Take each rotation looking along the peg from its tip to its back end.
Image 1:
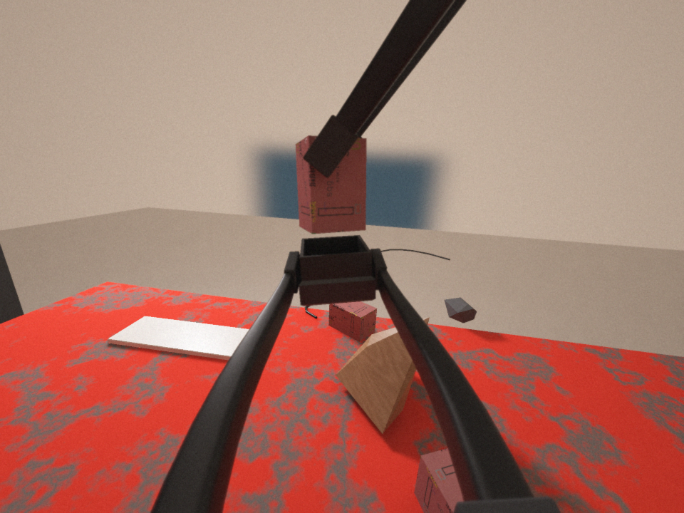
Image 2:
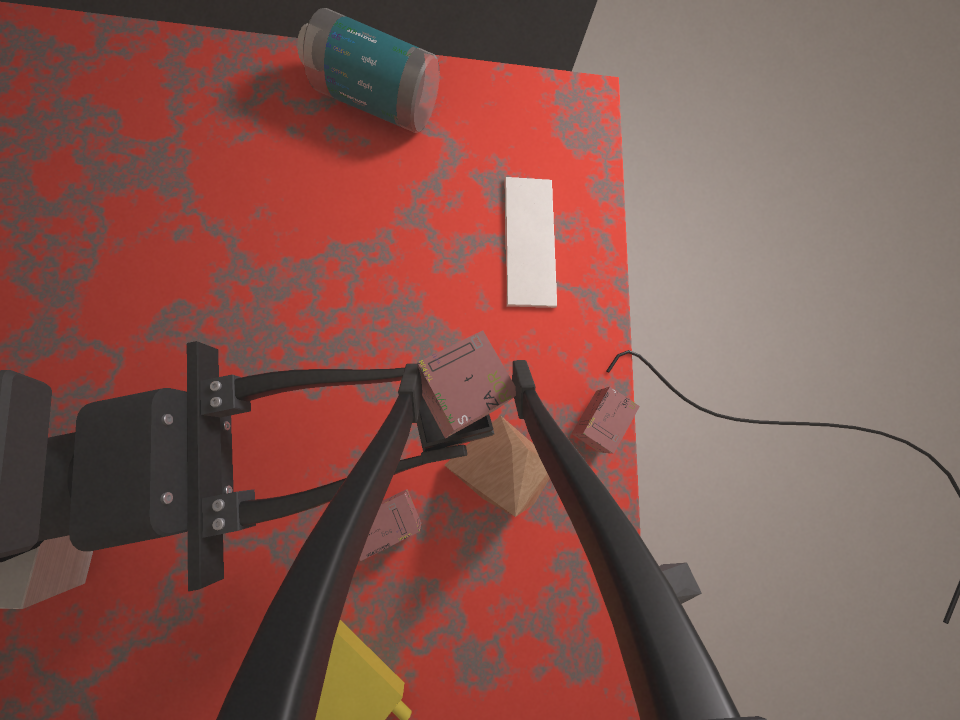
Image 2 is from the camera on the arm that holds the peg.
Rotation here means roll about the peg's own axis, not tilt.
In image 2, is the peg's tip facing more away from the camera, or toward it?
away
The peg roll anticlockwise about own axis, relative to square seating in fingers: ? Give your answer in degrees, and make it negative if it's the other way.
-27
